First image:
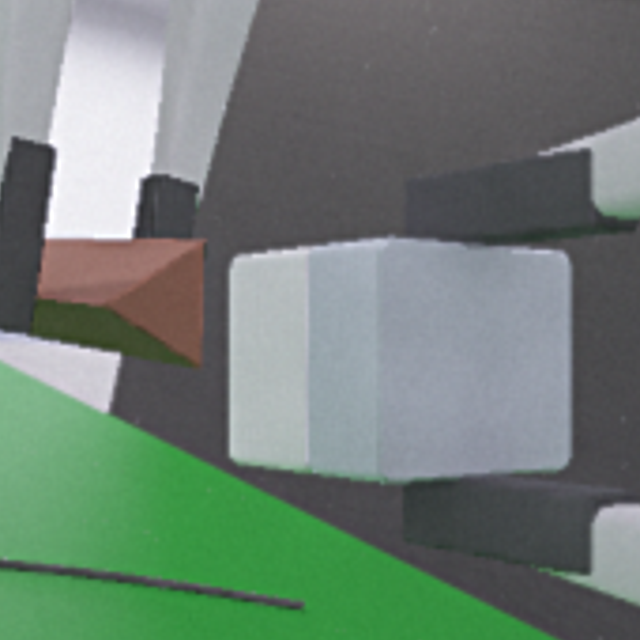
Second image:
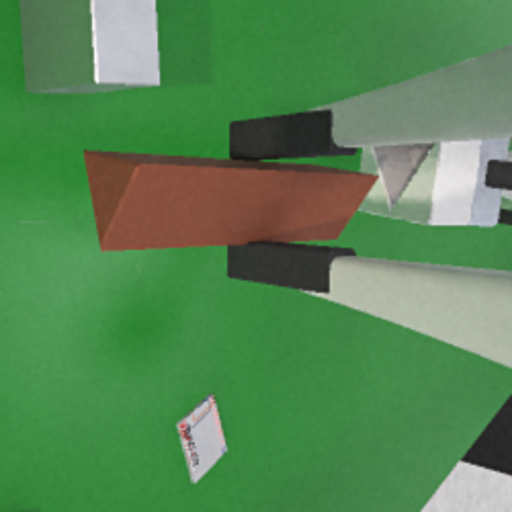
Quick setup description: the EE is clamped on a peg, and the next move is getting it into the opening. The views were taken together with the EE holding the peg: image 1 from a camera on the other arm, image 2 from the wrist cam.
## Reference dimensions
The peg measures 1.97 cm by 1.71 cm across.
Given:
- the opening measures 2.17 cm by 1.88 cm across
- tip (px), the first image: [171, 305]
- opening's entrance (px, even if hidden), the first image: [324, 359]
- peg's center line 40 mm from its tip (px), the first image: [59, 293]
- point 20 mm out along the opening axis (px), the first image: [246, 359]
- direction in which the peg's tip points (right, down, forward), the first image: [0.63, 0.07, -0.77]
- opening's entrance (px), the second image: [396, 163]
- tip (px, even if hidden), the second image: [344, 193]
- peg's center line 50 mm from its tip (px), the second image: [179, 189]
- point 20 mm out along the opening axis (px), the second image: [346, 157]
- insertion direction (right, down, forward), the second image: [0.81, 0.05, 0.58]
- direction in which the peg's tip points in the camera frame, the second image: [0.76, 0.02, 0.65]
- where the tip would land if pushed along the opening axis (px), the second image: [416, 197]
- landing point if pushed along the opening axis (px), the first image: [272, 298]

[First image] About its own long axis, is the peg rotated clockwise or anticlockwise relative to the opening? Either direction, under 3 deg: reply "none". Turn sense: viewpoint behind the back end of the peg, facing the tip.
none

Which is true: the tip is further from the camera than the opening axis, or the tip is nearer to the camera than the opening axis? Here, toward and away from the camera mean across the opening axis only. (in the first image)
nearer

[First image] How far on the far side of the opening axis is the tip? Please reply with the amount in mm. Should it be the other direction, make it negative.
-8.1

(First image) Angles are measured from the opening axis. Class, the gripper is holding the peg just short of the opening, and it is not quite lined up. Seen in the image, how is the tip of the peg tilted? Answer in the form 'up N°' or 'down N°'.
down 4.9°

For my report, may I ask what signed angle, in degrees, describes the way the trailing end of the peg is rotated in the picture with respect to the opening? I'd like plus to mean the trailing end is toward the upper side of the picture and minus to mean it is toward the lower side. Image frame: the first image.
+4.9°

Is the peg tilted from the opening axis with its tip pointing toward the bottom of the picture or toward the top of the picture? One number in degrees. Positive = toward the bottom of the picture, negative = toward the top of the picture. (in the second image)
-1.2
